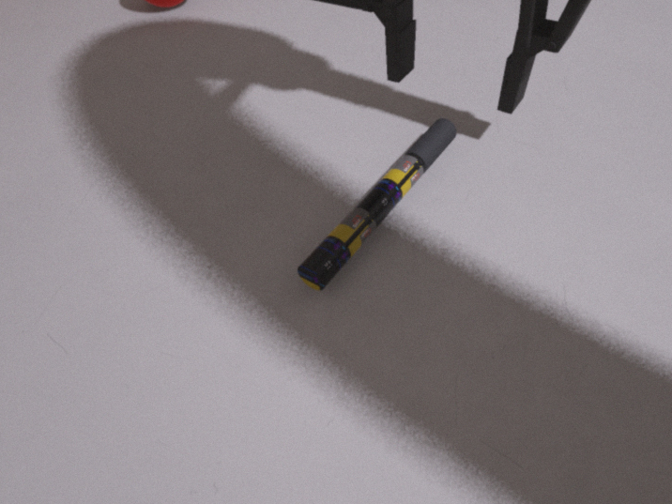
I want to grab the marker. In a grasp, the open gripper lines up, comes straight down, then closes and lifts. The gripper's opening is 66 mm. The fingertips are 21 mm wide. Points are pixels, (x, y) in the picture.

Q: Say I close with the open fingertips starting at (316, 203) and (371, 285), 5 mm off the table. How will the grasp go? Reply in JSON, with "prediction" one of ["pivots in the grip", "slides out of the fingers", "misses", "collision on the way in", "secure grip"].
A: {"prediction": "secure grip"}
